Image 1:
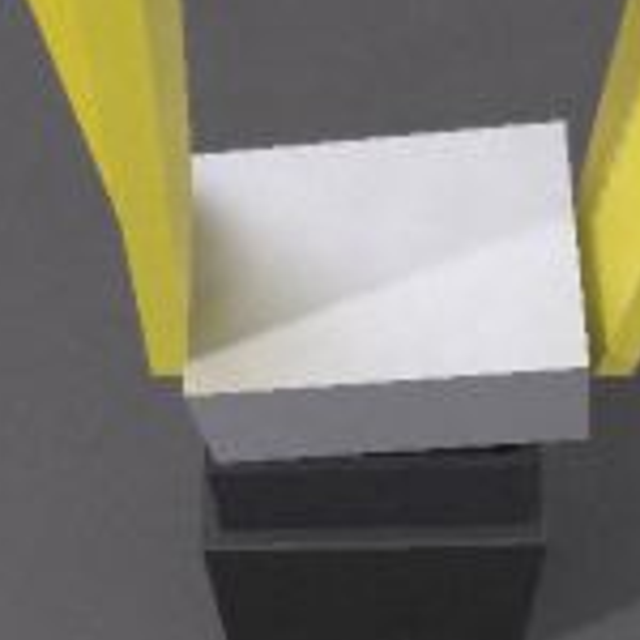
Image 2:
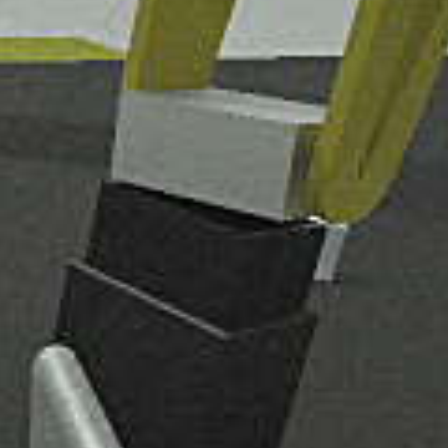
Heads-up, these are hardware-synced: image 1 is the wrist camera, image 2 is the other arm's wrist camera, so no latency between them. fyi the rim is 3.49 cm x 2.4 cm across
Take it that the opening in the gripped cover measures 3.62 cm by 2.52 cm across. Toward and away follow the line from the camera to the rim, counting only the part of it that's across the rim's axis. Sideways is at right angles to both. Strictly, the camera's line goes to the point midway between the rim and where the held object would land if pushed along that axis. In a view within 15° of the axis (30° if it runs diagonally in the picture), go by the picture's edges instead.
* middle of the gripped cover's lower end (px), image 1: [395, 333]
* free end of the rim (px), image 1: [369, 366]
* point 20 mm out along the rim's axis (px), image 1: [368, 275]
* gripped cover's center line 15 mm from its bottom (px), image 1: [380, 264]
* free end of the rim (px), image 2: [212, 201]
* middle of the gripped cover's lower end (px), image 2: [236, 193]
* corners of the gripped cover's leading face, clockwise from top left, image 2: [109, 178], [200, 170], [371, 209], [280, 222]
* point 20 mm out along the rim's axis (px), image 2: [239, 98]
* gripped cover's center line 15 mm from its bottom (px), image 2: [250, 114]
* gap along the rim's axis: 2 mm
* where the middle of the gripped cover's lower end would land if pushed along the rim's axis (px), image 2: [233, 205]
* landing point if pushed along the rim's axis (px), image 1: [395, 343]

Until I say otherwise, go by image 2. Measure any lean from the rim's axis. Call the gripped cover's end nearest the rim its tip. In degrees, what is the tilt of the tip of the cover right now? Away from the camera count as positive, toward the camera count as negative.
-4°

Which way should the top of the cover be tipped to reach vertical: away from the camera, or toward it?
toward
